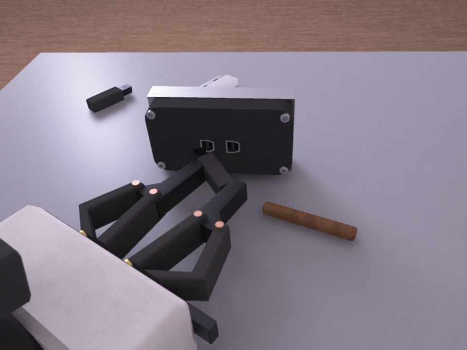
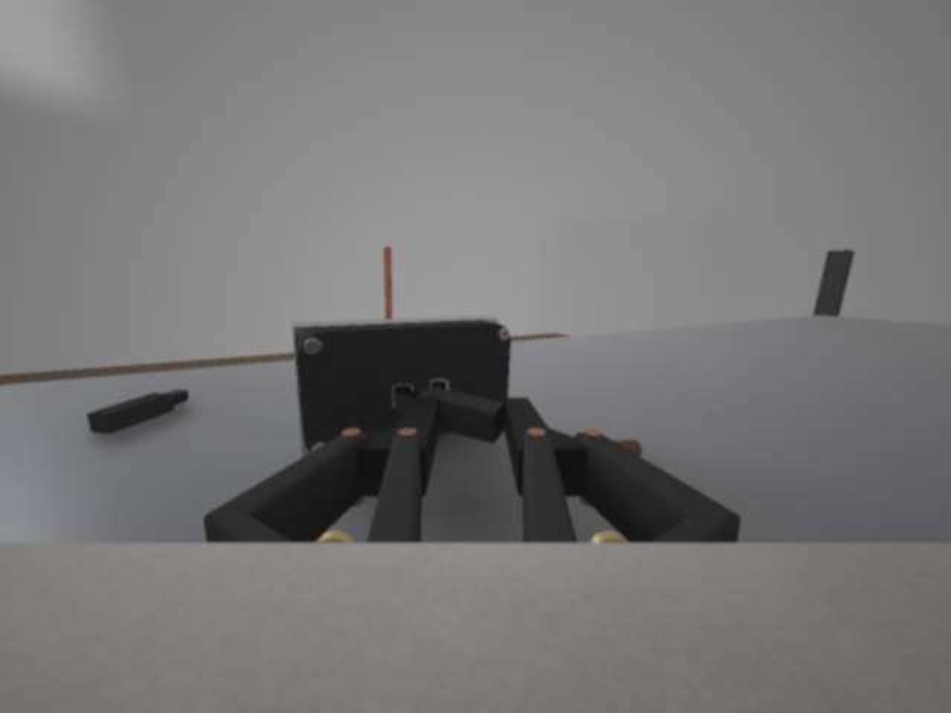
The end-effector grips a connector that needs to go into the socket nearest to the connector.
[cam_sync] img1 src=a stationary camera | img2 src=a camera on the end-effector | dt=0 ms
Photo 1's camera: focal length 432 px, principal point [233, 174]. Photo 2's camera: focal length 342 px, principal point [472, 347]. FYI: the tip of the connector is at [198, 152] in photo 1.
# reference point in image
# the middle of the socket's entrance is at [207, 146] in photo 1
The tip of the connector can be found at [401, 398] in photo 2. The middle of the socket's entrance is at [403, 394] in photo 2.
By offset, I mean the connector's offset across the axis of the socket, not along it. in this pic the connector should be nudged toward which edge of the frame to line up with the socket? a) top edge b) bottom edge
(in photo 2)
b
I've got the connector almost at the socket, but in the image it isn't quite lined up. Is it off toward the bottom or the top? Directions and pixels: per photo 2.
top
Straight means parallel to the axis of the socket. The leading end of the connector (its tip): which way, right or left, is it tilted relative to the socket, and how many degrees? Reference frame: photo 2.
Left, 35°
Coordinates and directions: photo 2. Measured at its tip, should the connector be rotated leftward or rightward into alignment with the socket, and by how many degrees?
Rightward, 35°
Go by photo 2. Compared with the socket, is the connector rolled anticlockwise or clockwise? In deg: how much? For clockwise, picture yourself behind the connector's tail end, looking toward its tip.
anticlockwise, 1°
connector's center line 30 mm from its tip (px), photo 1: [217, 177]
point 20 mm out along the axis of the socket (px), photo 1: [202, 163]
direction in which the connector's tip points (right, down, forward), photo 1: [-0.46, -0.57, 0.68]
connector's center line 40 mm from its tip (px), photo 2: [487, 420]
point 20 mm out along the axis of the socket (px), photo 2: [418, 409]
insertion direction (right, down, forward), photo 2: [-0.49, -0.19, 0.85]
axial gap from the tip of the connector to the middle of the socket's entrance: 10.2 mm
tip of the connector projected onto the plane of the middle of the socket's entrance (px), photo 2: [394, 391]
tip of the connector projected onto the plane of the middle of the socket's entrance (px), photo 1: [201, 143]
